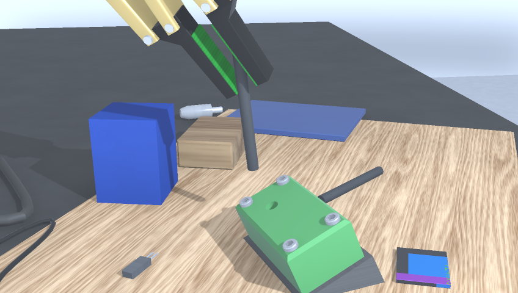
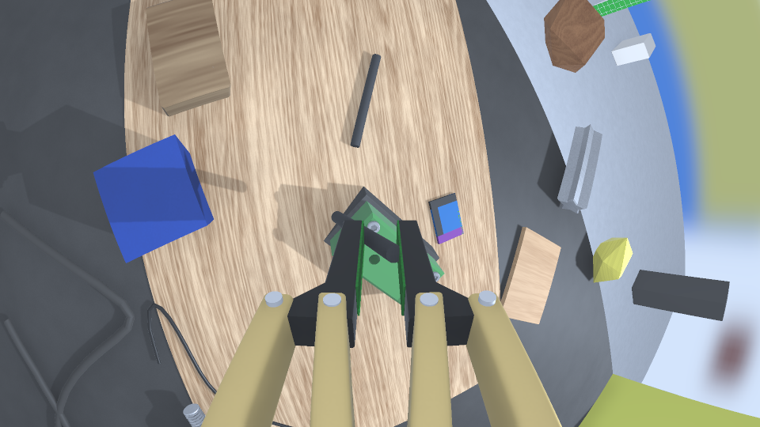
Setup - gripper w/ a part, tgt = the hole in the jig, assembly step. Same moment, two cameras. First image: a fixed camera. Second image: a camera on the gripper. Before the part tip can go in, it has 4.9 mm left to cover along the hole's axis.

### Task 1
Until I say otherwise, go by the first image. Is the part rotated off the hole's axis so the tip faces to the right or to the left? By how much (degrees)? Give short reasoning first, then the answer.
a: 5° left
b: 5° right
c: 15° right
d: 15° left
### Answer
Tip at [253, 168]
50 mm back along its center line: [241, 80]
If it were straight, that would be at [216, 88]
The difference has a component of 26.3 px to the right
At about 1.98 px/mm, that's 26.3 / 1.98 = 13.3 mm
Its tail end leans asin(13.3 / 50) = 15° that way, so its tip points to the left
So: d

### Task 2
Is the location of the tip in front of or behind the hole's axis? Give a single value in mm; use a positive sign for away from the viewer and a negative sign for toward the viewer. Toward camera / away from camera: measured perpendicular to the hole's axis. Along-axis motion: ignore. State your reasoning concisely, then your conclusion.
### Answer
The first image: tip at [253, 168], hole at [271, 205]
The second image: tip at [337, 217], hole at [374, 259]
Let g be the gap along the axis, d the offset away from the first image's camera, and s the offset to the right in the first image
s ≈ -0.8 mm
In the first image it looks 22.3 mm out along the axis: 0.86 g + 0.52 d = 22.3
In the second image it looks -26.8 mm out along the axis: 0.49 g - 0.84 d - 0.24 s = -26.8
Solving: g = 4.8 mm, d = 34.9 mm
So: 34.9

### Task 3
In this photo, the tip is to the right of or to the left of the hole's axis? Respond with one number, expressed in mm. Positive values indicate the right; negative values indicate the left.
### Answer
-0.8
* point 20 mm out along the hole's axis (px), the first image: [256, 172]
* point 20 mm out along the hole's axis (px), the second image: [381, 277]
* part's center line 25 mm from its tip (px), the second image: [352, 227]
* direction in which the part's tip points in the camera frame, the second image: [-0.40, -0.17, 0.90]
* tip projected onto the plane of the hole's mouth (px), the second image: [336, 213]
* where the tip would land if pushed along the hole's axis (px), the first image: [256, 175]
